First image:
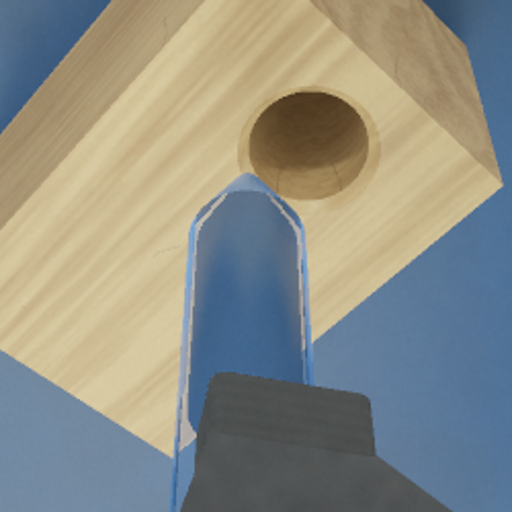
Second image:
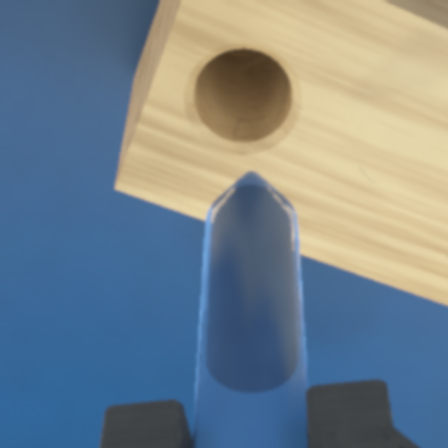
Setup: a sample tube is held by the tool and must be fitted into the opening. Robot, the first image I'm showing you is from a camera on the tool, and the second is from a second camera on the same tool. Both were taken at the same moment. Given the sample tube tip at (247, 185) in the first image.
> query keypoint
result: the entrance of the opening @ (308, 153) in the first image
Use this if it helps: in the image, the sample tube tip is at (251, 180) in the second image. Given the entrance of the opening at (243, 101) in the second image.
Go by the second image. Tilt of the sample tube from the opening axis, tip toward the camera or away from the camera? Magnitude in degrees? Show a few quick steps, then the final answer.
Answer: If it were straight, the sample tube would be seen about 32° from end-on
It's seen about 31° from end-on
Its tail end leans 32 - 31 = 1° toward the camera, so its tip points away from the camera
So: Away, 1°

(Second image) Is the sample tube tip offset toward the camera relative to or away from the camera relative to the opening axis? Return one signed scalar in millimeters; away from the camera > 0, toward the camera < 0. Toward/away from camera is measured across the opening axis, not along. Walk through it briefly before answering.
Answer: The second image: tip at (251, 180), opening at (243, 101)
The first image: tip at (247, 185), opening at (308, 153)
Let g be the gap along the axis, d the offset away from the second image's camera, and s the offset to the right in the second image
s ≈ 1.5 mm
In the second image it looks 13.7 mm out along the axis: 0.45 g + 0.89 d - 0.01 s = 13.7
In the first image it looks 3.8 mm out along the axis: 0.5 g - 0.36 d + 0.79 s = 3.8
Solving: g = 12.0 mm, d = 9.4 mm
So: +9.4

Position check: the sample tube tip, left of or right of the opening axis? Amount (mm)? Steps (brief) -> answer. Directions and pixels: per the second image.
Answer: Tip at (251, 180), opening at (243, 101)
Gap along the axis ≈ 11.9 mm
Pushed straight in, it lands at (251, 147)
Its miss has a component of 7.9 px right
Scale that way ≈ 5.27 px/mm
Offset = 7.9 / 5.27 = 1.5 mm
So: Right, 1.5 mm

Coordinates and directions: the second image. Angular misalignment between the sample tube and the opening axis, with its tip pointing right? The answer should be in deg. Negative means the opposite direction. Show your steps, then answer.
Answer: Tip at (251, 180)
50 mm back along its center line: (251, 365)
If it were straight, that would be at (253, 365)
The difference has a component of 2.0 px left
At about 6.82 px/mm, that's 2.0 / 6.82 = 0.3 mm
Its tail end leans asin(0.3 / 50) = 0° that way
So: 0

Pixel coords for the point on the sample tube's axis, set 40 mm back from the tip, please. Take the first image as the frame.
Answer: (246, 362)

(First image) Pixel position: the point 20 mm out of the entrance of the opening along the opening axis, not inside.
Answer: (313, 227)

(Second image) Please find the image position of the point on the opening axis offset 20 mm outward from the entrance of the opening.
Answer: (243, 157)

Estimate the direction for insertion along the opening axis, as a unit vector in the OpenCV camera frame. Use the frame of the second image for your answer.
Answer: [-0.01, -0.72, 0.70]

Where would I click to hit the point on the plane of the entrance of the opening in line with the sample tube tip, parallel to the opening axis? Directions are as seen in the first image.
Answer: (248, 143)
